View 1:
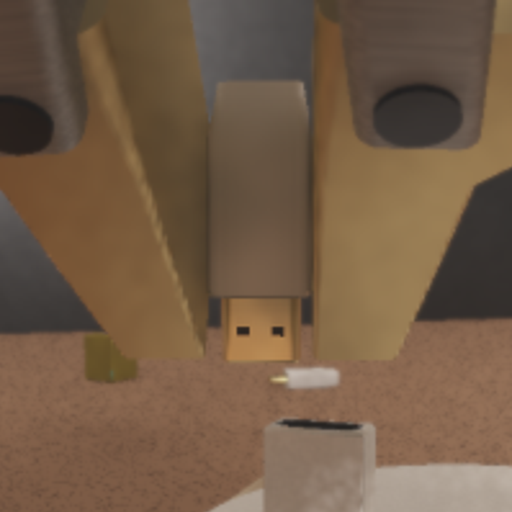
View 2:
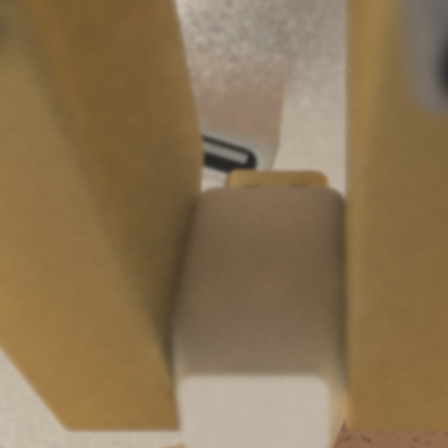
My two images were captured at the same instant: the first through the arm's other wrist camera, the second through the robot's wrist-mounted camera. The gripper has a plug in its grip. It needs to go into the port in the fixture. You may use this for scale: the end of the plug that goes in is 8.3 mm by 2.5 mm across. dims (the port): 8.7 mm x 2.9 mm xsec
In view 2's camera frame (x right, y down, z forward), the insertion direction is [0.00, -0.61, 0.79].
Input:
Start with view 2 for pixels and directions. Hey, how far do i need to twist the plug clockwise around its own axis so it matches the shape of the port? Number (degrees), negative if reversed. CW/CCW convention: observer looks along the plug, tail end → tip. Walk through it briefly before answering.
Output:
Across its tip, its midline runs from (225, 183) to (328, 183)
Matched to the port, that would run from (227, 167) to (326, 198)
So it's rolled about 19° counterclockwise
Answer: 19
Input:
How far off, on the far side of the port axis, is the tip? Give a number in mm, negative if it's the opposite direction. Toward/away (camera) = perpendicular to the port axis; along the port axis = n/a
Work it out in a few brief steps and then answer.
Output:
View 2: tip at (277, 183), port at (207, 152)
View 1: tip at (261, 361), port at (319, 425)
Let g be the gap along the axis, d the offset away from view 2's camera, and s the offset to the right in view 2
s ≈ 5.9 mm
In view 2 it looks 1.1 mm out along the axis: 0.45 g + 0.89 d - 0.06 s = 1.1
In view 1 it looks 6.7 mm out along the axis: 0.98 g + 0.22 d + 0.04 s = 6.7
Solving: g = 7.0 mm, d = -1.9 mm
Answer: -1.9
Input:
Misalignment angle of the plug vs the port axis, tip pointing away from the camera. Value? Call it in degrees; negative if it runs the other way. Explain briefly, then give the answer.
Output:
Tip at (277, 183)
20 mm back along its center line: (263, 327)
If it were straight, that would be at (263, 327)
The difference has a component of 0.0 px toward the camera
At about 12.56 px/mm, that's 0.0 / 12.56 = 0.0 mm
Its tail end leans asin(0.0 / 20) = 0° that way
Answer: 0
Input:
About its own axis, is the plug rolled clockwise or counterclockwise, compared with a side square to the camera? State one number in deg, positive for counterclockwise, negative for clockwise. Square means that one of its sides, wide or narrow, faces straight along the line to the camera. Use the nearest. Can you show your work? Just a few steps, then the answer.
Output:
Across its tip, its midline runs from (225, 183) to (328, 183)
Square to the camera, that would run from (225, 177) to (328, 188)
So it's rolled about 7° counterclockwise
Answer: 7
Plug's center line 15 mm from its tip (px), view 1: (260, 218)
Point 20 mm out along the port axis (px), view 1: (320, 238)
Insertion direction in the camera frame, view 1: [0.00, 1.00, 0.09]
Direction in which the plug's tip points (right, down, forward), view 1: [0.00, 1.00, 0.09]
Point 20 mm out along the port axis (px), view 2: (181, 279)
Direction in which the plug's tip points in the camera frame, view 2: [0.00, -0.61, 0.79]
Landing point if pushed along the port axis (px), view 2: (280, 143)
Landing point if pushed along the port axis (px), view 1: (262, 426)
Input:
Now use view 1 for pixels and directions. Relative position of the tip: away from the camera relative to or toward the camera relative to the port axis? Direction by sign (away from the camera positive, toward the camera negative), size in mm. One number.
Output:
-0.6
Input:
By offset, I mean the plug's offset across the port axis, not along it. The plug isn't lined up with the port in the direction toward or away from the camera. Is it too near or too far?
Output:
Too near
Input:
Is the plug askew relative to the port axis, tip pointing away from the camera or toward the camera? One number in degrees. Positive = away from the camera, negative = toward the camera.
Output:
0
